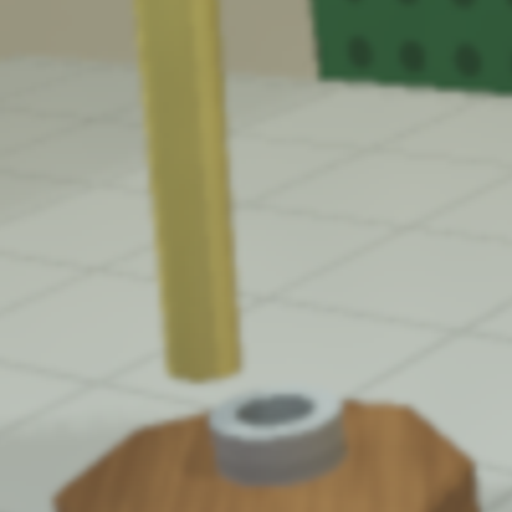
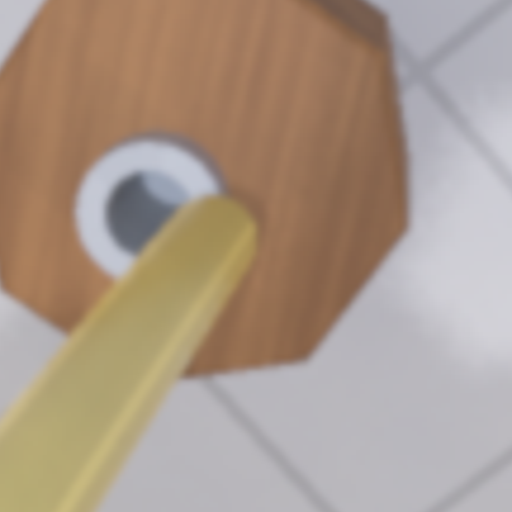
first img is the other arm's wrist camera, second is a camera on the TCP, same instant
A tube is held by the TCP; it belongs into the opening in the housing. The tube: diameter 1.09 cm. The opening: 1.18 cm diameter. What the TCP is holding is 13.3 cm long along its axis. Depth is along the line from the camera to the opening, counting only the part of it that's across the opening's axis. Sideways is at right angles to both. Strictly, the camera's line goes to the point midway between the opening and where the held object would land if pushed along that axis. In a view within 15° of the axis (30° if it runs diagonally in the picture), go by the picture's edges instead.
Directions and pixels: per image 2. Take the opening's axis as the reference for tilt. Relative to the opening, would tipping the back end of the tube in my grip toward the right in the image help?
Yes

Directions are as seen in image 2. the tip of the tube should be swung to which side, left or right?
left

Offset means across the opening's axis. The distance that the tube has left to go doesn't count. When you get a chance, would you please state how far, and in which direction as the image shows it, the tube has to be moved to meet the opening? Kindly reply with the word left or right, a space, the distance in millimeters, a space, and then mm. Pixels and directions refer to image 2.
left 8 mm

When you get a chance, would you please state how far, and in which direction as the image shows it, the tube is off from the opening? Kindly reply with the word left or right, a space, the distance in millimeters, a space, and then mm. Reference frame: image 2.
right 8 mm

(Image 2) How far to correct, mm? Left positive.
8 mm
